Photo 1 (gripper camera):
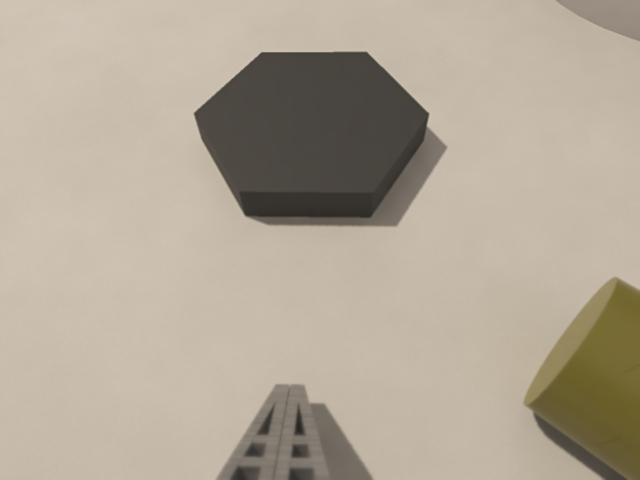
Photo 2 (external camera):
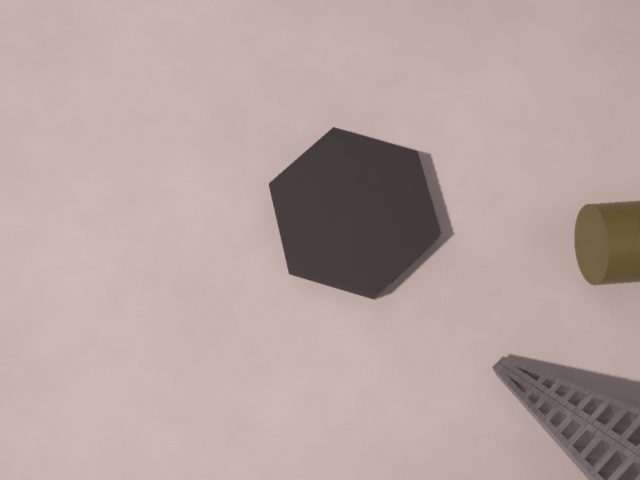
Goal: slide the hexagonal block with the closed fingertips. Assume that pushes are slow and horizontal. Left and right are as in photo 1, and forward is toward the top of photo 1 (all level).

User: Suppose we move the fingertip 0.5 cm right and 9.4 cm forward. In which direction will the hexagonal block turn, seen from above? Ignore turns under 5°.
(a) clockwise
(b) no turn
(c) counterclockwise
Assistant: b
